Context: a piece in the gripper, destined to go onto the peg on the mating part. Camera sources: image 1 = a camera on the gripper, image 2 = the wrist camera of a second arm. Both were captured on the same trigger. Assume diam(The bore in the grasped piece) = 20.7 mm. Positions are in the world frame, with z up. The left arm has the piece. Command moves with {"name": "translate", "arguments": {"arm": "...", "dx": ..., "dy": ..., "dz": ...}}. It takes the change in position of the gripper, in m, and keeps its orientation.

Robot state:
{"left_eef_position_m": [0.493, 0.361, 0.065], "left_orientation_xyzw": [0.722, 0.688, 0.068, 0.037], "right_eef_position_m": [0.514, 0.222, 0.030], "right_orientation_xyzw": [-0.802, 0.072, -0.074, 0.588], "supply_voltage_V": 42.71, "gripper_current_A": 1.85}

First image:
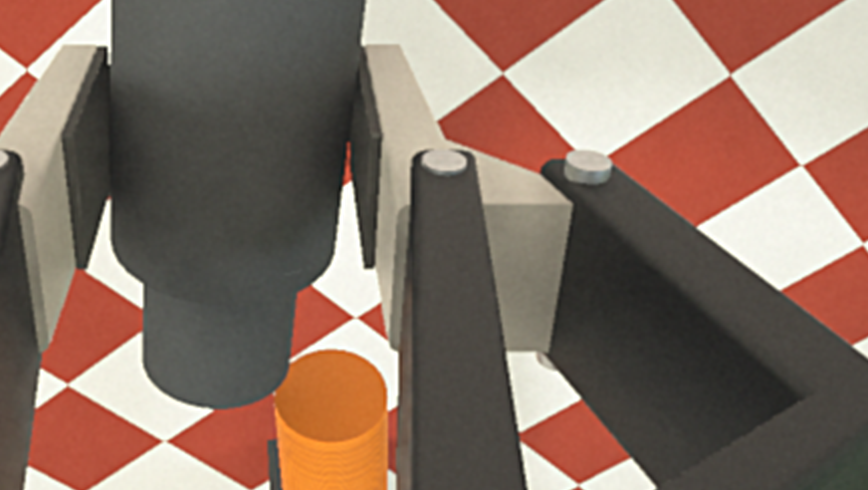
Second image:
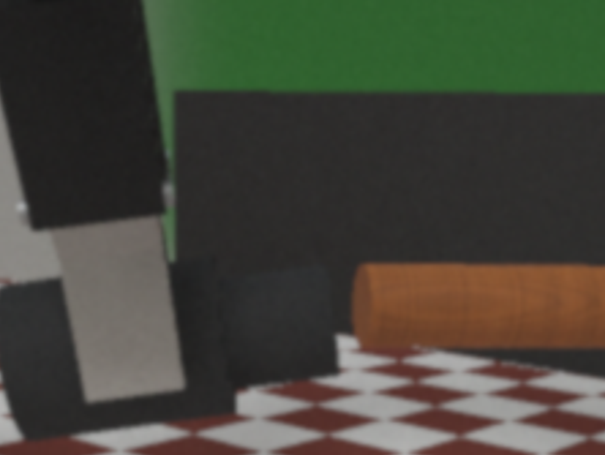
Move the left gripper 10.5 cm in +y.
{"name": "translate", "arguments": {"arm": "left", "dx": 0.000, "dy": 0.105, "dz": 0.000}}

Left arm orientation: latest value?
[0.722, 0.688, 0.068, 0.037]
